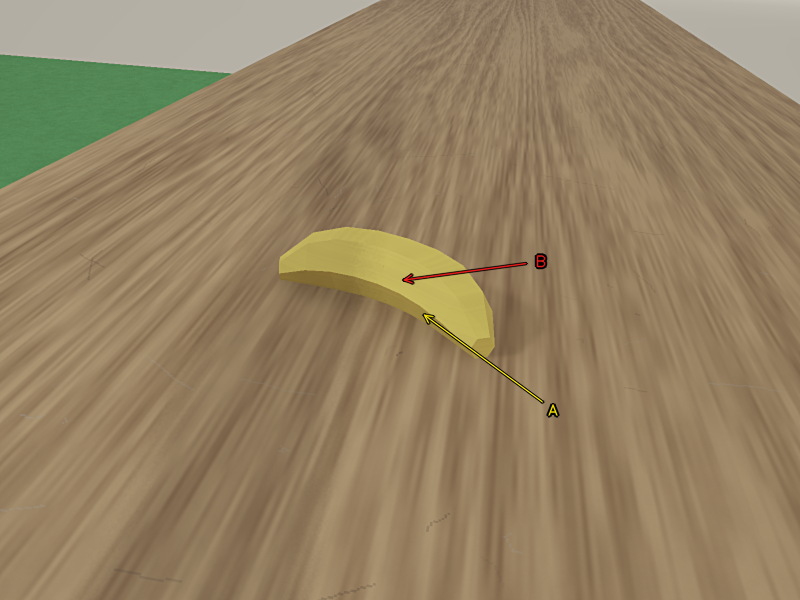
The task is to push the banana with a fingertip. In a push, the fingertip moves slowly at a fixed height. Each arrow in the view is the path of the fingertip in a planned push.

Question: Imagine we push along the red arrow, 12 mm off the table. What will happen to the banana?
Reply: It slides, and turns clockwise by about 20° (seen from above).

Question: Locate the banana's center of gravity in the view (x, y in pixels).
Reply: [392, 276]
